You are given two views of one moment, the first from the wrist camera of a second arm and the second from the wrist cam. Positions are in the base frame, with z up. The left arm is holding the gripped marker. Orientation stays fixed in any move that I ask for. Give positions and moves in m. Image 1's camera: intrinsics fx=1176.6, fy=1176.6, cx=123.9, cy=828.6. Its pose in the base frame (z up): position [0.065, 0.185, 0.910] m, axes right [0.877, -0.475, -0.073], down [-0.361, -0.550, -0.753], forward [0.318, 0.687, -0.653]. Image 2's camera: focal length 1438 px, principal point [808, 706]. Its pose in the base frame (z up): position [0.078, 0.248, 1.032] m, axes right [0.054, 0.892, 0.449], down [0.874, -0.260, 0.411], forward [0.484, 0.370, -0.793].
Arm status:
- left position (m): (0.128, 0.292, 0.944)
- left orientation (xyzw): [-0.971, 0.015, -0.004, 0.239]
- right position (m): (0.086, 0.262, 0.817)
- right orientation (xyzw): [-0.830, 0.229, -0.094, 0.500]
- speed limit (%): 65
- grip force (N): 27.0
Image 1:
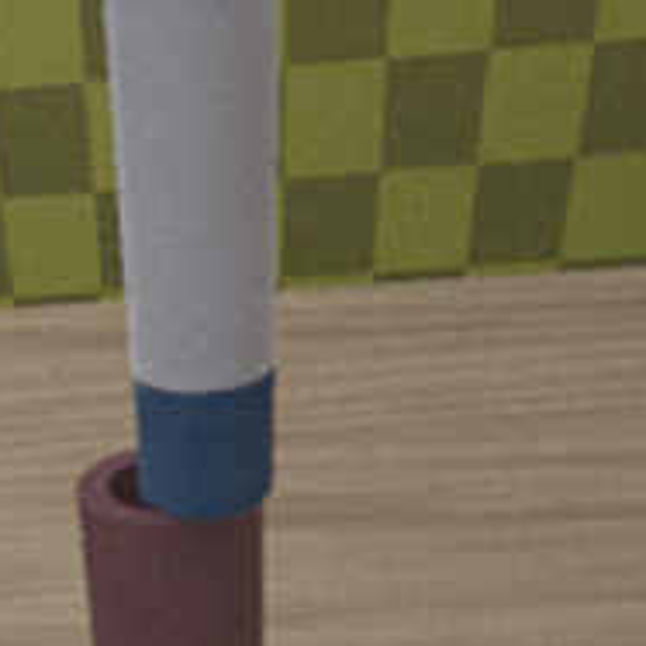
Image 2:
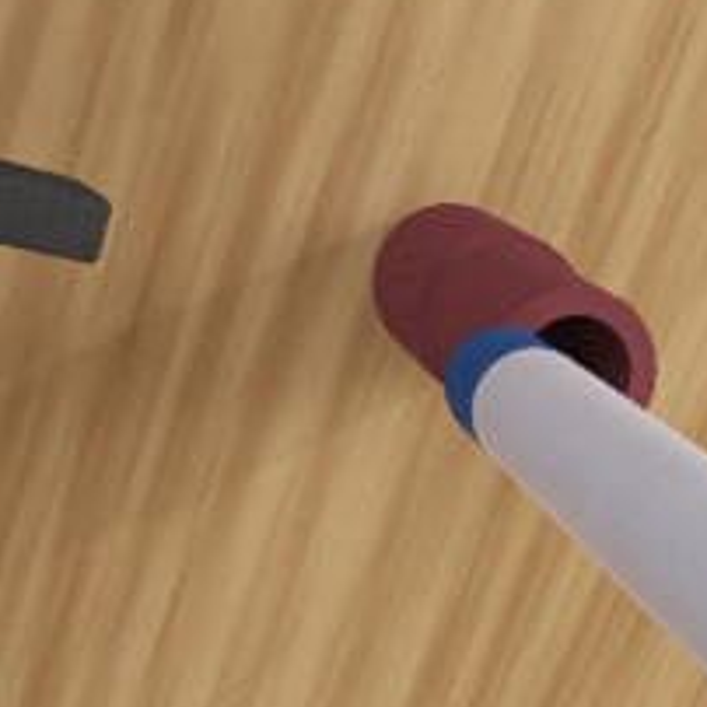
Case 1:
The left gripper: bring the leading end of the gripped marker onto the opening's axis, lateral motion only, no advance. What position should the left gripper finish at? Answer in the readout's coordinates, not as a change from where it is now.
(0.129, 0.303, 0.944)
